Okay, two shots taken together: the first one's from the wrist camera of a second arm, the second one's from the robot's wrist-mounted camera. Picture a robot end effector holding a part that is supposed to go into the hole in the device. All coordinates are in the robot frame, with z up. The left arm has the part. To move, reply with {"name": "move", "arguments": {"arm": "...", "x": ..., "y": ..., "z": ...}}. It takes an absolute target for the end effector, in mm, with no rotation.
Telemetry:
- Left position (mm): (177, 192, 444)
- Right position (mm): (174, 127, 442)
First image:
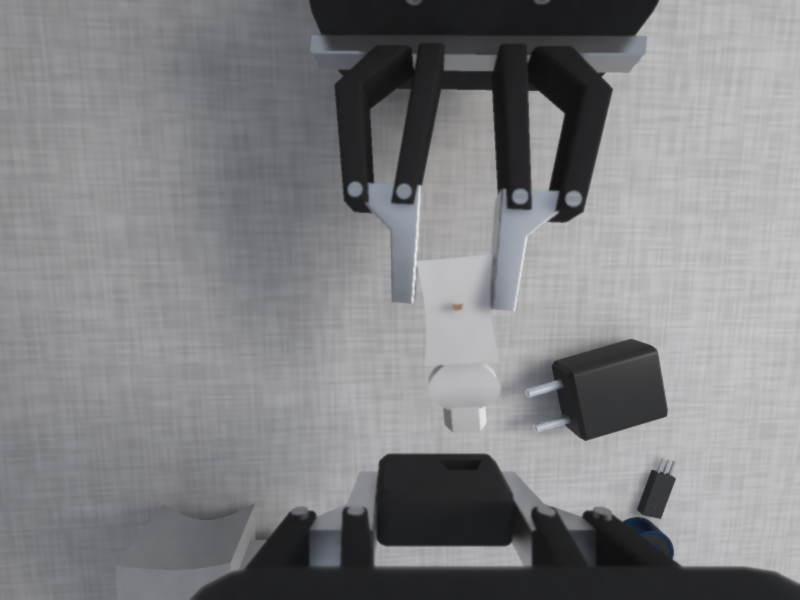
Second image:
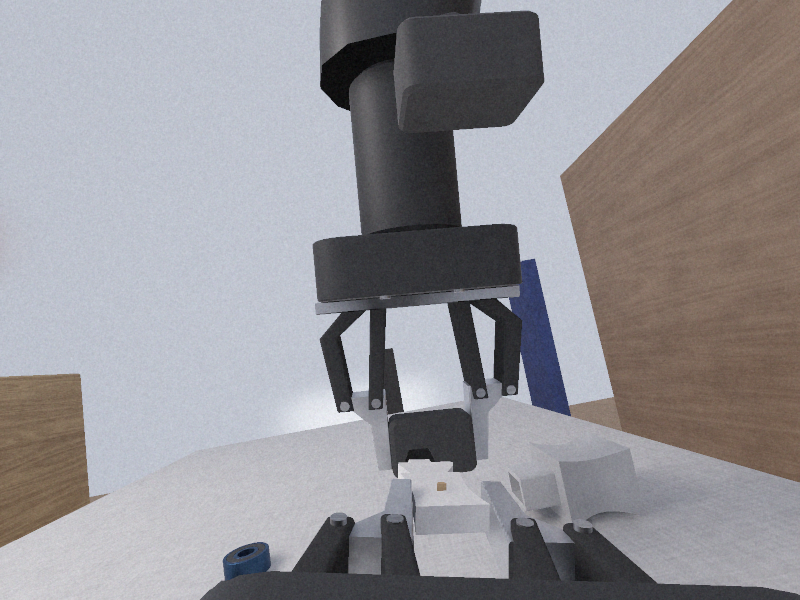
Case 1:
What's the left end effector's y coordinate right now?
192 mm
